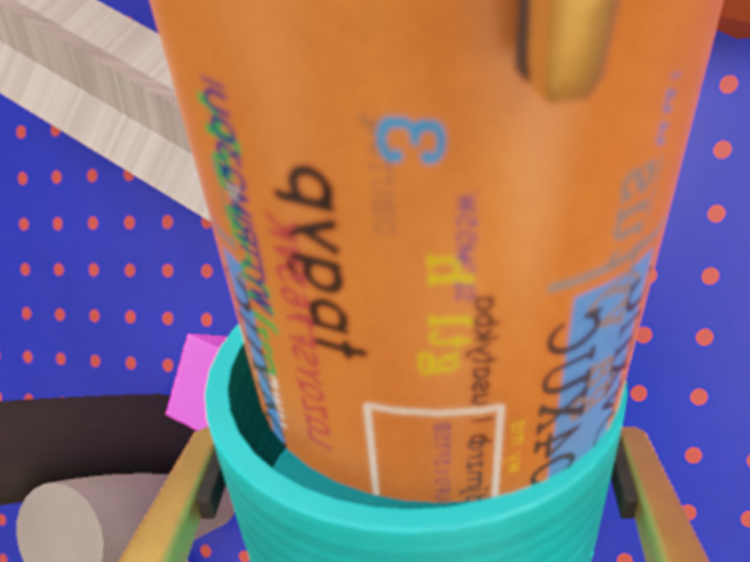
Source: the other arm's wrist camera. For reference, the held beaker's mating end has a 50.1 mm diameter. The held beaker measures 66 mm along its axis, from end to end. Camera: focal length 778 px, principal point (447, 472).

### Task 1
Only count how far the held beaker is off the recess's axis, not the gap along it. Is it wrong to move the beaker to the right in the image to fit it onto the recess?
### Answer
Yes

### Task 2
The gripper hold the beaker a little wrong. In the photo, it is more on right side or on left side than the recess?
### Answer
Right side
